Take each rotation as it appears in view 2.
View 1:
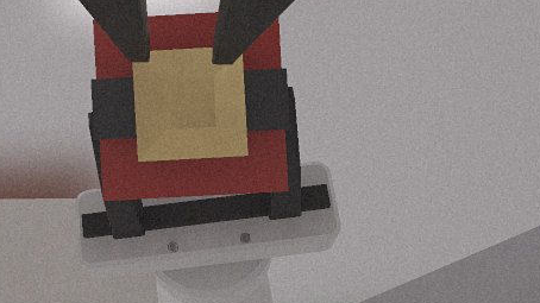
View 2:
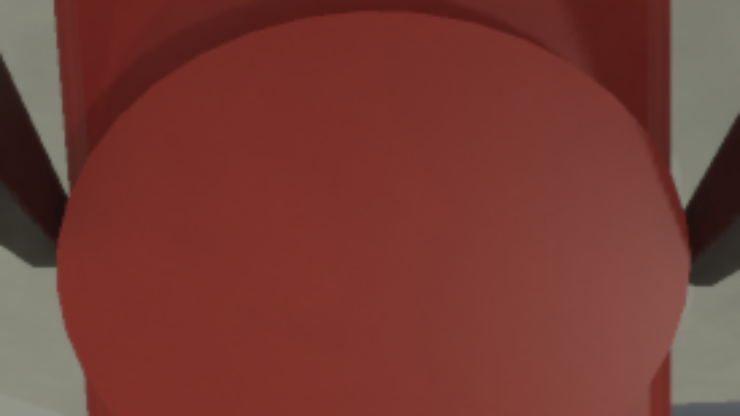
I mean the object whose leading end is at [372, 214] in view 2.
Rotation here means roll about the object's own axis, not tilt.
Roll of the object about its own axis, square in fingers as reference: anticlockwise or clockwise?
anticlockwise
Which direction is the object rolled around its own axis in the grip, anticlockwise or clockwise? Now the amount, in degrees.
anticlockwise, 4°
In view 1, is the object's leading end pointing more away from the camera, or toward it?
toward
